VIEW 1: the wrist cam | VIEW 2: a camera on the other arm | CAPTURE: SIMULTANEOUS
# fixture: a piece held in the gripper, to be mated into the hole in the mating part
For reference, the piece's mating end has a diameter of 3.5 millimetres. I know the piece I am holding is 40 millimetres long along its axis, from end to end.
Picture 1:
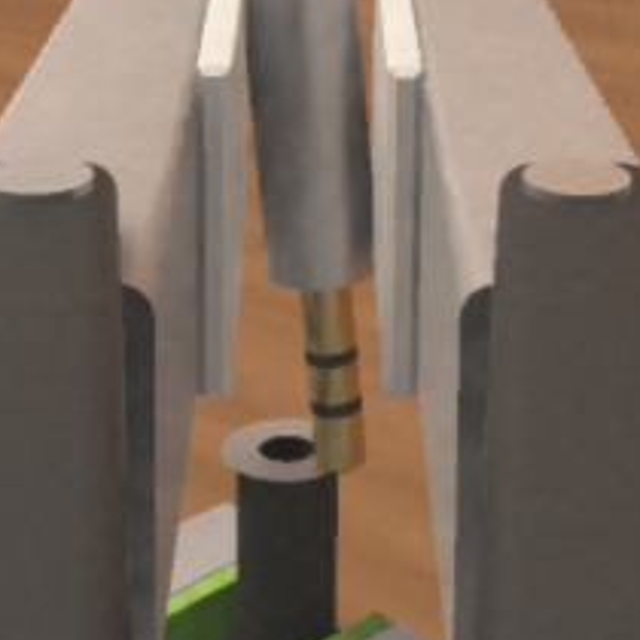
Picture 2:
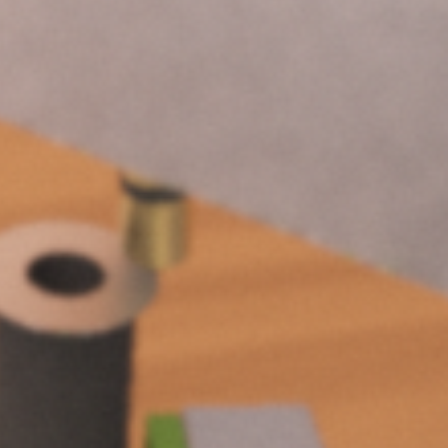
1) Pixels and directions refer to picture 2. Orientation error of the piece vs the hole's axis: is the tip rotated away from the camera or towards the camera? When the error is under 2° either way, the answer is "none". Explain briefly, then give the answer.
Tip at (155, 254)
10 mm back along its center line: (155, 79)
If it were straight, that would be at (166, 70)
The difference has a component of 8.2 px towards the camera
At about 10.22 px/mm, that's 8.2 / 10.22 = 0.8 mm
Its rear end leans asin(0.8 / 10) = 5° that way, so its tip points away from the camera
=> Away
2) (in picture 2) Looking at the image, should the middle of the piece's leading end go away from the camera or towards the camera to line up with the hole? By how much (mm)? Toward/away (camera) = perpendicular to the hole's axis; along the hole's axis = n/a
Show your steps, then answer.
Picture 2: tip at (155, 254), hole at (65, 274)
Picture 1: tip at (341, 465), hole at (287, 449)
Let g be the gap along the axis, d the offset away from picture 2's camera, and s the offset to the right in picture 2
s ≈ 4.3 mm
In picture 2 it looks 1.2 mm out along the axis: 0.83 g + 0.56 d - 0.02 s = 1.2
In picture 1 it looks 3.7 mm across the axis (right is positive): 0.89 d + 0.46 s = 3.7
Solving: g = 0.2 mm, d = 1.9 mm
=> 1.9 mm towards
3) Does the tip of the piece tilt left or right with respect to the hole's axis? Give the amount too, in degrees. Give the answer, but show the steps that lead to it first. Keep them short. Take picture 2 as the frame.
Tip at (155, 254)
10 mm back along its center line: (155, 79)
If it were straight, that would be at (166, 70)
The difference has a component of 11.3 px left
At about 21.57 px/mm, that's 11.3 / 21.57 = 0.5 mm
Its rear end leans asin(0.5 / 10) = 3° that way, so its tip points right
=> 3° right
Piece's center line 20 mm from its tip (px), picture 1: (315, 181)
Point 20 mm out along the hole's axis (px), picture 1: (288, 169)
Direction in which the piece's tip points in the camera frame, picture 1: [0.08, 0.98, 0.16]
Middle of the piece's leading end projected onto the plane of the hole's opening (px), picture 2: (155, 259)
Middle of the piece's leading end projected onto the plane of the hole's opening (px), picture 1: (341, 469)
